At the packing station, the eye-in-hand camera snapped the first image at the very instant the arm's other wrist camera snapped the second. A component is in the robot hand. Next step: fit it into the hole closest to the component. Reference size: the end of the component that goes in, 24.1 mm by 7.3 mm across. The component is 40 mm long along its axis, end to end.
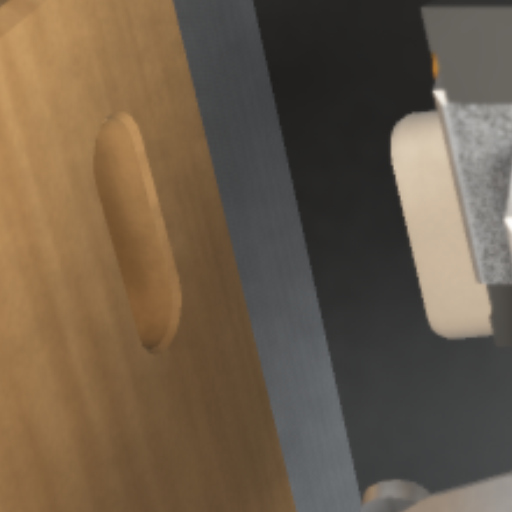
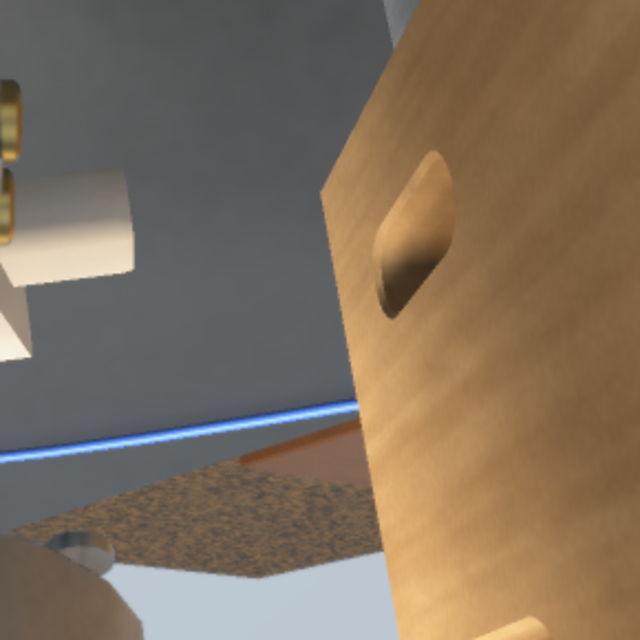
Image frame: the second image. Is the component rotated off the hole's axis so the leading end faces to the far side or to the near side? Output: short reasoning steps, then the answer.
If it were straight, the component would be seen about 83° from end-on
It's seen about 89° from end-on
Its tail end leans 89 - 83 = 6° to the far side, so its leading end points to the near side
Answer: Near side
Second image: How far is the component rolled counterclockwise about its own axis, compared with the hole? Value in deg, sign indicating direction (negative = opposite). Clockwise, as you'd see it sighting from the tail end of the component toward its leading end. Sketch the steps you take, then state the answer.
Across its leading end, its midline runs from [123, 188] to [133, 255]
Matched to the hole, that would run from [123, 191] to [133, 253]
So it's rolled about 12° clockwise
Answer: -12
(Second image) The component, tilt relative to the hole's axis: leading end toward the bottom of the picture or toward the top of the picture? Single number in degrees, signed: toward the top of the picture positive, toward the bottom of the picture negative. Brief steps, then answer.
Leading end at [128, 221]
10 mm back along its center line: [30, 234]
If it were straight, that would be at [30, 225]
The difference has a component of 9.7 px toward the bottom of the picture
At about 9.8 px/mm, that's 9.7 / 9.8 = 1.0 mm
Its tail end leans asin(1.0 / 10) = 6° that way, so its leading end points toward the top of the picture
Answer: 6
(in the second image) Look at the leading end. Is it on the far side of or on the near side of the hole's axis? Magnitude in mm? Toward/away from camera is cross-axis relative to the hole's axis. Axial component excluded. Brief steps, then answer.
The second image: leading end at [128, 221], hole at [410, 239]
The first image: leading end at [421, 228], hole at [139, 235]
Let g be the gap along the axis, d the offset away from the second image's camera, and s the offset downward in the second image
s ≈ -2.7 mm
In the second image it looks 26.6 mm out along the axis: 0.95 g + 0.31 d = 26.6
In the first image it looks 0.1 mm across the axis (down is positive): -0.99 d + 0.14 s = 0.1
Solving: g = 28.2 mm, d = -0.5 mm
Answer: Near side, 0.5 mm
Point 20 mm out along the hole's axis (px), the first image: [334, 230]
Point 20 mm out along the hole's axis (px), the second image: [210, 245]
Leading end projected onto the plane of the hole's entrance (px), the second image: [410, 212]
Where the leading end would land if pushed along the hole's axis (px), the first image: [152, 236]
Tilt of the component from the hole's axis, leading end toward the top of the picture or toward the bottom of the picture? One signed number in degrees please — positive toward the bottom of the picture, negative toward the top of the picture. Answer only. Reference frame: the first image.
5
